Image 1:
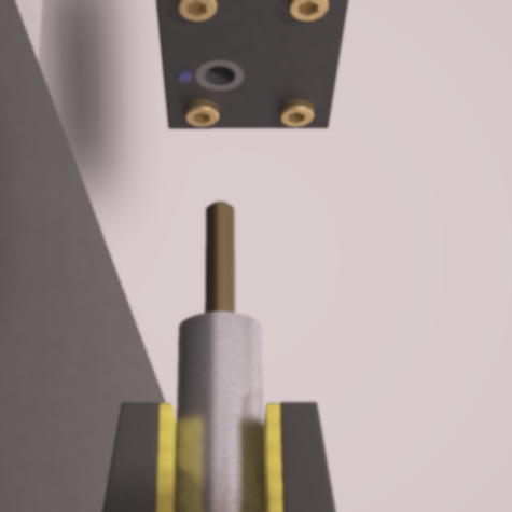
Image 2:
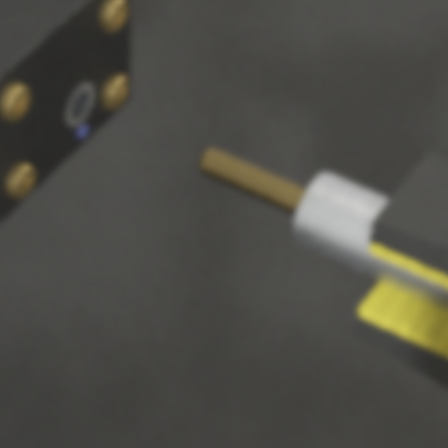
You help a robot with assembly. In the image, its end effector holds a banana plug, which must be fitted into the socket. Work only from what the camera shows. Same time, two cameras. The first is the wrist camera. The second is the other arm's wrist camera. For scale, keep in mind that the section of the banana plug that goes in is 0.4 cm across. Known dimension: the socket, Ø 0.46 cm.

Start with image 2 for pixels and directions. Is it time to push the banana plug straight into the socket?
Yes. It's lined up and straight, so push it straight in.

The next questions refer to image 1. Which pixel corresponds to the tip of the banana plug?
[220, 206]

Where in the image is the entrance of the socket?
[219, 75]

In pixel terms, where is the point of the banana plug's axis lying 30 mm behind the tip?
[219, 419]

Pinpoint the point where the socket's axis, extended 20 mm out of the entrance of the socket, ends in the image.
[219, 192]

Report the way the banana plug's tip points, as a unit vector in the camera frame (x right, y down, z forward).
[0.00, -0.89, 0.46]

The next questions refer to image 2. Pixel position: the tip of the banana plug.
[204, 159]

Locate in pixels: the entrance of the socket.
[80, 104]

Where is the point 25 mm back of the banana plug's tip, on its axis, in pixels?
[356, 227]

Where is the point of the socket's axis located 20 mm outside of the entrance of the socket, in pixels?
[191, 154]

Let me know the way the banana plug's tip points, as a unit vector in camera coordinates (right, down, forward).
[-0.81, -0.43, 0.41]

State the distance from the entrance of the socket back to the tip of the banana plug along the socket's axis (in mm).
22 mm

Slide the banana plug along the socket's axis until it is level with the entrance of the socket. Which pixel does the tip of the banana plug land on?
[80, 104]

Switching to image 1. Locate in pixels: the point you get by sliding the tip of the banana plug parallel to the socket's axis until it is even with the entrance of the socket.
[220, 75]
